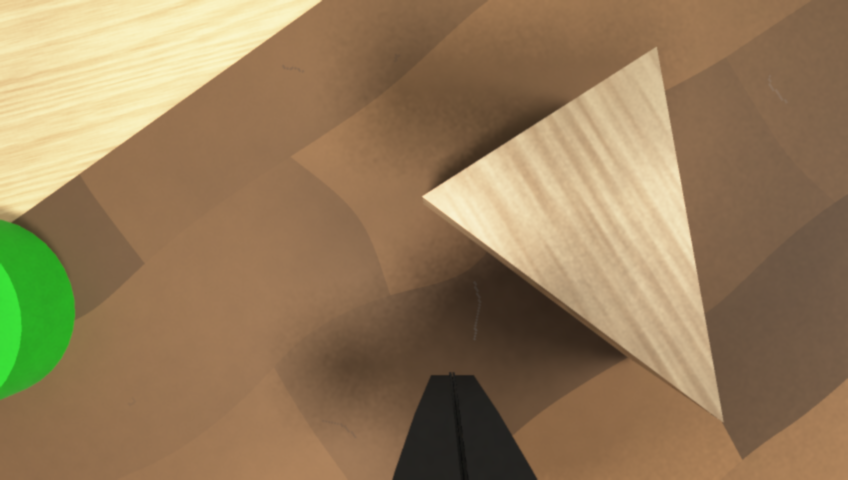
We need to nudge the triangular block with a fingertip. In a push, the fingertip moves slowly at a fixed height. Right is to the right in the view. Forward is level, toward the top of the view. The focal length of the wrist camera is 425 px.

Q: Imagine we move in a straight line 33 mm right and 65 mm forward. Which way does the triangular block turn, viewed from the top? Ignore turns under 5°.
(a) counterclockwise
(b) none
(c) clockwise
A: c
